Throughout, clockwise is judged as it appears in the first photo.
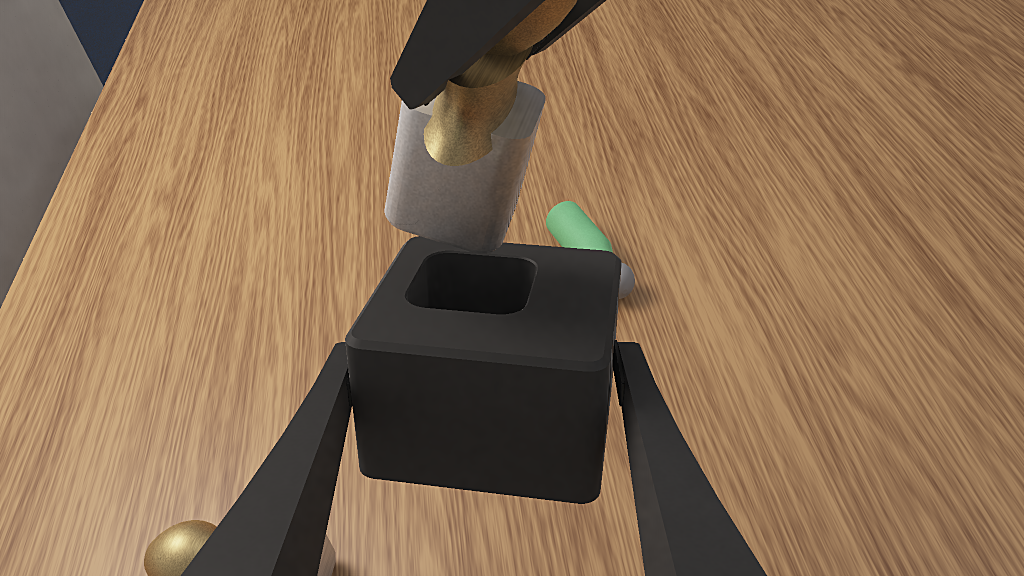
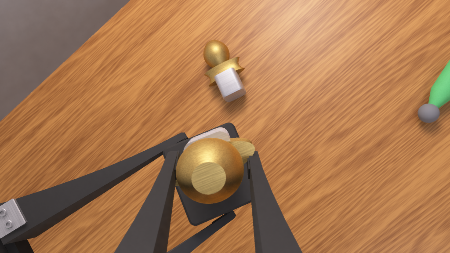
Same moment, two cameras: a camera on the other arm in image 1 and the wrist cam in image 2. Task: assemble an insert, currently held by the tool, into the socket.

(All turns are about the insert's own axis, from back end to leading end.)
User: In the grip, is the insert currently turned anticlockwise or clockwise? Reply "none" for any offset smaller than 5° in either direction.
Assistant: anticlockwise
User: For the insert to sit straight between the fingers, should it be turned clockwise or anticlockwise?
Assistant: clockwise
